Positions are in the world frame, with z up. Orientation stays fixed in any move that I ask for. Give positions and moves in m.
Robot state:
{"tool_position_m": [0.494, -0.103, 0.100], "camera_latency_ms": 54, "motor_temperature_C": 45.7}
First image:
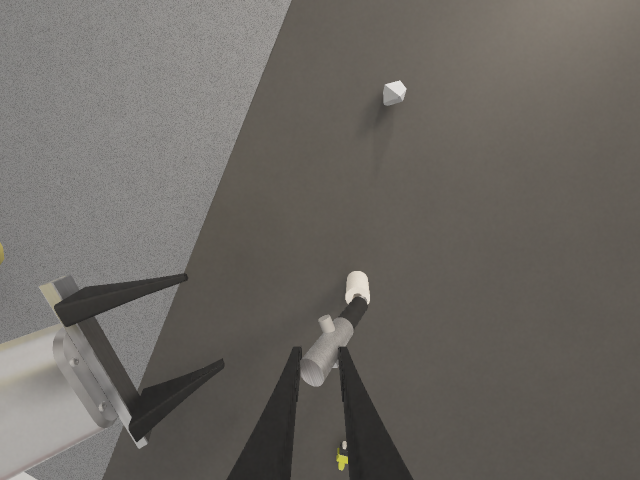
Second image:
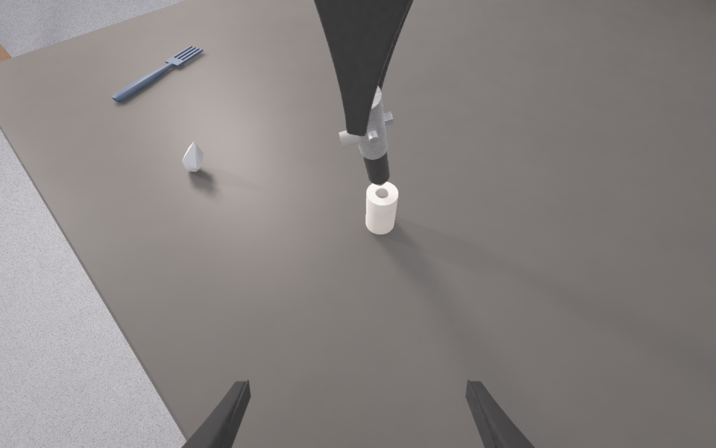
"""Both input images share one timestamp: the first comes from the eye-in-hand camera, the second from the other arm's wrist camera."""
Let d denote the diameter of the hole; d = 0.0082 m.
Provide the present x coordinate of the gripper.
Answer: 0.494

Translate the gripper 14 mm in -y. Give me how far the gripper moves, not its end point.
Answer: [0.000, -0.014, 0.000]

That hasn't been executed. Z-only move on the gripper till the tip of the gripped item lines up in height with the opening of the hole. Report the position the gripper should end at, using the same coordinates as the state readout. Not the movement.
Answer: [0.494, -0.103, 0.093]
